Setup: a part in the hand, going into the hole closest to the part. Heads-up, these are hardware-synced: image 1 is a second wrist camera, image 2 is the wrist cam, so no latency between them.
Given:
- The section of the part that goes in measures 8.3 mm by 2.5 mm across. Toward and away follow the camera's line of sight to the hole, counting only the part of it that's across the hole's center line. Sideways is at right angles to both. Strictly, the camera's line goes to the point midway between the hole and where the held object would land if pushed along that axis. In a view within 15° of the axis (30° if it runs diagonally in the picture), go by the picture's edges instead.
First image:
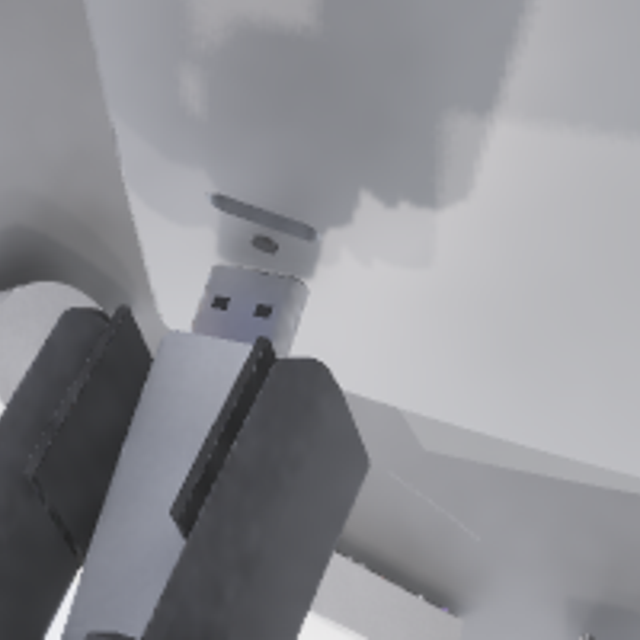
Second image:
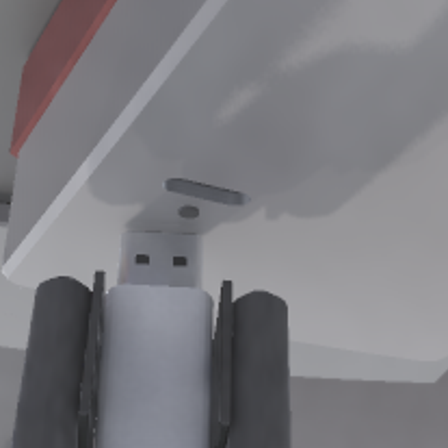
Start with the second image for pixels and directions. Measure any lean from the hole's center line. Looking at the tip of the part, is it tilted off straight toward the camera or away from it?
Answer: Away
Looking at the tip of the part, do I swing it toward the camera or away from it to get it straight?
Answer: Toward
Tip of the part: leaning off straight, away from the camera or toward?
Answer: Away
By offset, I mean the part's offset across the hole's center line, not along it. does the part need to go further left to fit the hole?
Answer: no
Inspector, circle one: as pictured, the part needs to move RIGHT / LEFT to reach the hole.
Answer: Right
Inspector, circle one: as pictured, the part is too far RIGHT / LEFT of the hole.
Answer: Left
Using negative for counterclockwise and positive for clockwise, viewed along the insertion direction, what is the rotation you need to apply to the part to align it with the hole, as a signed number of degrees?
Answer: +20°
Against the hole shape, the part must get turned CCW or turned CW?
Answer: CW
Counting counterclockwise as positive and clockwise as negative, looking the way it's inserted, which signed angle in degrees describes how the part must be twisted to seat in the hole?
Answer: -20°
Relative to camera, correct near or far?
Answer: Near
